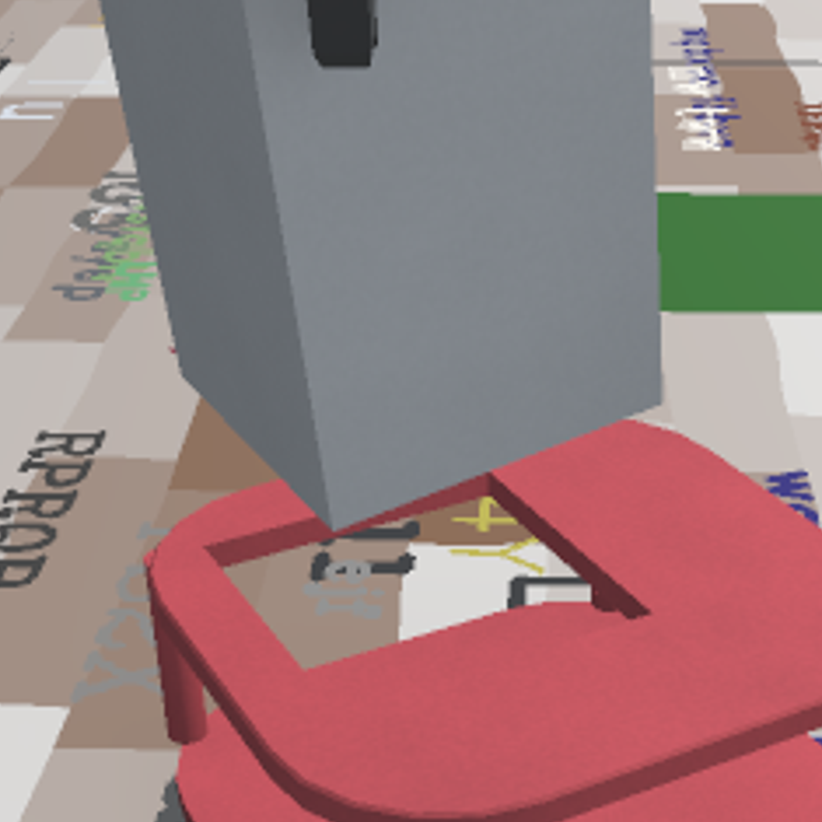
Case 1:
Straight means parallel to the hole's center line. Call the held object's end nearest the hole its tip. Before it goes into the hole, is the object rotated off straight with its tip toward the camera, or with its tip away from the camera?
It's rotated with its tip away from the camera.
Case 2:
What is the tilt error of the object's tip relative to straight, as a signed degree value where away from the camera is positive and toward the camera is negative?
+4°
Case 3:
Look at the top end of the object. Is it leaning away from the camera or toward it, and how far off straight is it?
Toward the camera, 4 degrees
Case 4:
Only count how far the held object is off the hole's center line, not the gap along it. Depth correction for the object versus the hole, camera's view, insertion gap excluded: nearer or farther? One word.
farther
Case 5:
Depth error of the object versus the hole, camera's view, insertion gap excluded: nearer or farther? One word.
nearer
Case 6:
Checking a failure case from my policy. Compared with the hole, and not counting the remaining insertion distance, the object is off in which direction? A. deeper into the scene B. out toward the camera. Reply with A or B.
B
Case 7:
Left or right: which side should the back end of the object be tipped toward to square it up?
Right
